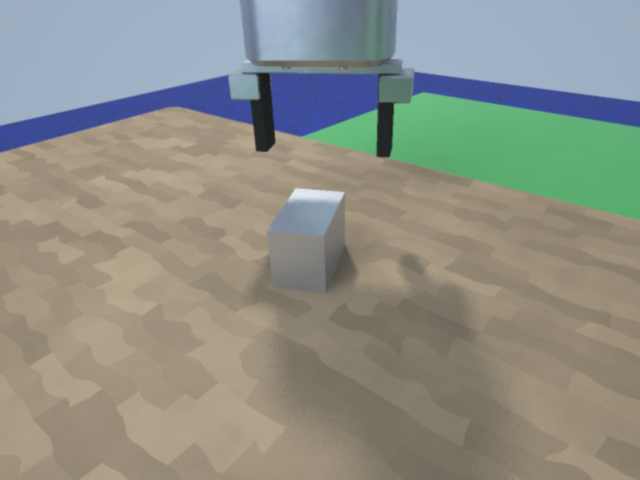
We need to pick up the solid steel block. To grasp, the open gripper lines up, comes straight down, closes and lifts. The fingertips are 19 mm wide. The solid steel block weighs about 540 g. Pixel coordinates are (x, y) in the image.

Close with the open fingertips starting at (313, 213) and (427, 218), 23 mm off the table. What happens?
A finger hits the solid steel block on the way in.
